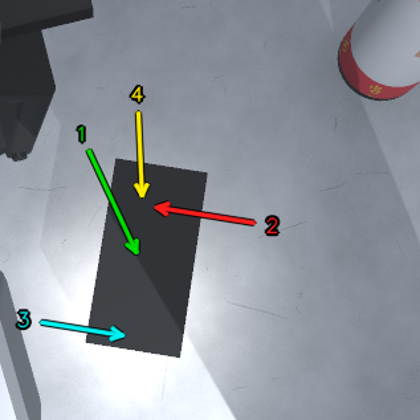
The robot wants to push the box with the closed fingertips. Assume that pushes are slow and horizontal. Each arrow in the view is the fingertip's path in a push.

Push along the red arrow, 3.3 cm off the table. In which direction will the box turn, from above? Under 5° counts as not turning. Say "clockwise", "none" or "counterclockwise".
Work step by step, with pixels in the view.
The push goes from (253, 222) to (156, 207).
In the view, it goes mostly left.
The center of mass is at (144, 264).
The push's line passes above the center of mass.
Pushing left, above the center of mass, turns it counterclockwise.
Answer: counterclockwise
